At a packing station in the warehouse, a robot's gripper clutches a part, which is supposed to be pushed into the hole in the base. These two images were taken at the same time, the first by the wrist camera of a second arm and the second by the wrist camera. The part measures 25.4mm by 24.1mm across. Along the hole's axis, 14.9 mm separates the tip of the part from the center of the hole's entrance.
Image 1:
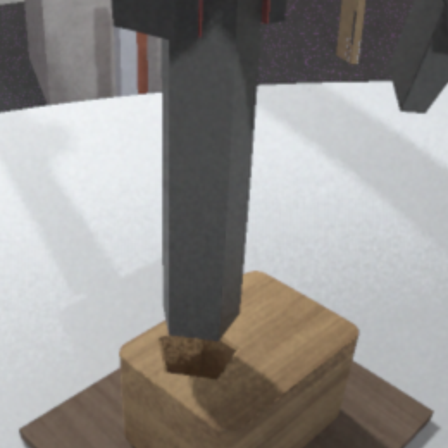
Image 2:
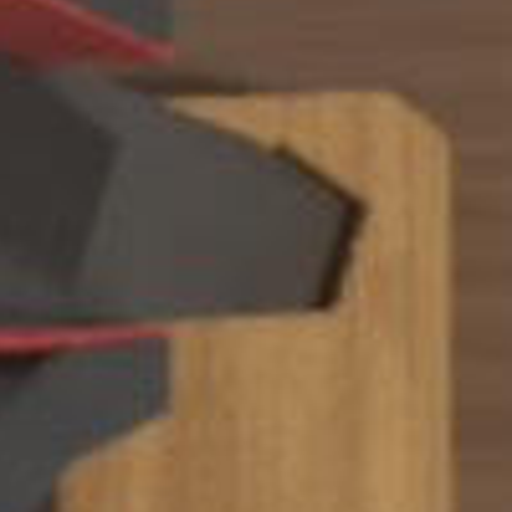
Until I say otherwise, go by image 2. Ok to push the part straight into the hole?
Yes. It's lined up and straight, so guide it straight in.
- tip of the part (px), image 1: (199, 316)
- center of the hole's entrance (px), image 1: (197, 351)
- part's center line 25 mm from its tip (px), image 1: (201, 250)
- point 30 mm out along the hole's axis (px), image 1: (200, 278)
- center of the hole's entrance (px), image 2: (275, 235)
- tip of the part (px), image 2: (252, 234)
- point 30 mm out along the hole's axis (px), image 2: (228, 229)
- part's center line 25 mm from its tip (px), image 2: (209, 228)
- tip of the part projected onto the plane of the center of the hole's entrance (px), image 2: (274, 236)
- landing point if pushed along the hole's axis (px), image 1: (197, 351)
